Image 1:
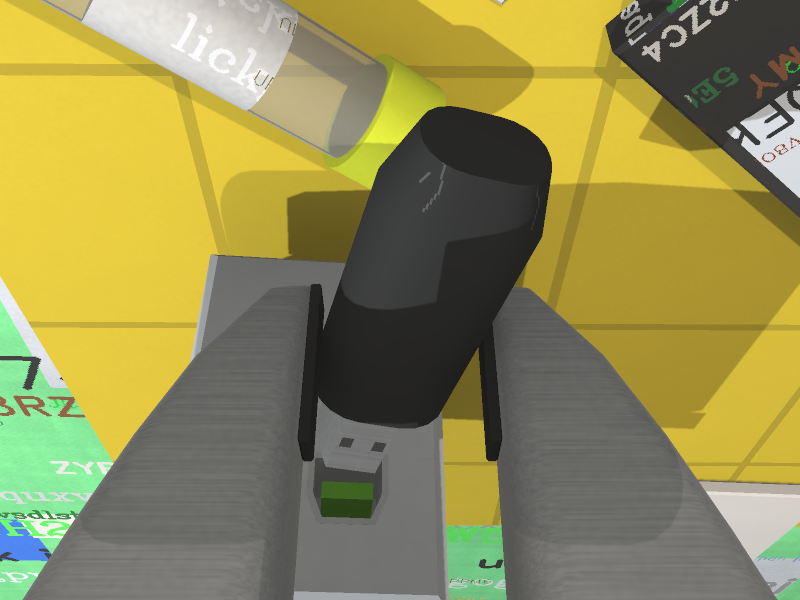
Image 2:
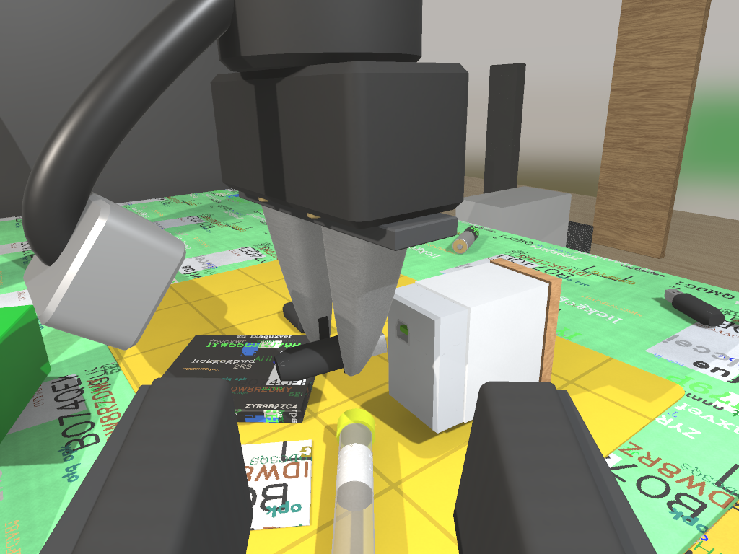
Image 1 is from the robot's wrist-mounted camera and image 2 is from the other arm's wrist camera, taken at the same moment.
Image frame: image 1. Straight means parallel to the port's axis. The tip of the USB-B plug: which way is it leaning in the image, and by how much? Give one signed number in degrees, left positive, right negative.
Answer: 11°
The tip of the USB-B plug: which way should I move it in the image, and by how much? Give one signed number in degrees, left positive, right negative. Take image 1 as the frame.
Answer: -11°
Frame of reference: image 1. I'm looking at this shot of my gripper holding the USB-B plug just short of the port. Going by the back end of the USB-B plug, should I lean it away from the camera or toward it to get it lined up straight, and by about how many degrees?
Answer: Toward the camera, 5°
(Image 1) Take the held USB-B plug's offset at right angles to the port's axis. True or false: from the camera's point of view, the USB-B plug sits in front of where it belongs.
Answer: False
